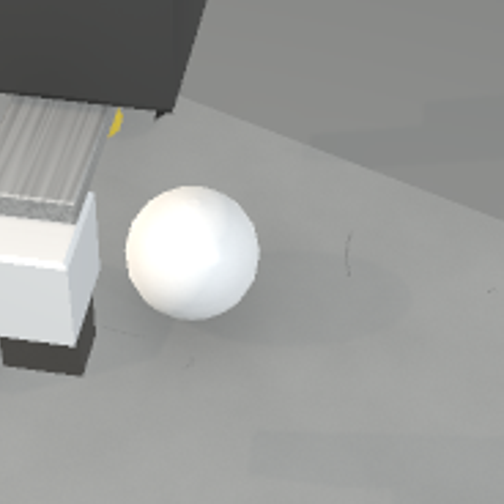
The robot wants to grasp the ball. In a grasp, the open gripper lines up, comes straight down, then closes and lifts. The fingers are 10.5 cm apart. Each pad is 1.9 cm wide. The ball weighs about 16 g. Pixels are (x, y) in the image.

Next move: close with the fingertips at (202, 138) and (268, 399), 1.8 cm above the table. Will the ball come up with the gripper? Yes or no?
Yes
